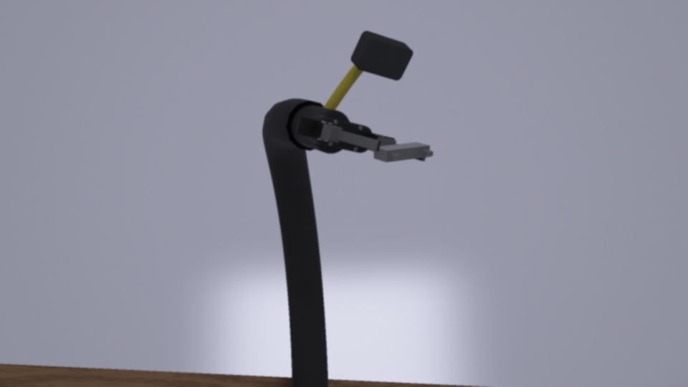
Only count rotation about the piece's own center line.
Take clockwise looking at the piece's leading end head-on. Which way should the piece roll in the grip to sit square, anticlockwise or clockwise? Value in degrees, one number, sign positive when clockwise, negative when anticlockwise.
16
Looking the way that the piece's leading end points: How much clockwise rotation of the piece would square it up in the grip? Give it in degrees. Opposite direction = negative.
-16
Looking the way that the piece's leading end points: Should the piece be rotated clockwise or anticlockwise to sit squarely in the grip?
anticlockwise
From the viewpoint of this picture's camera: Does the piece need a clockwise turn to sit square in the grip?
yes
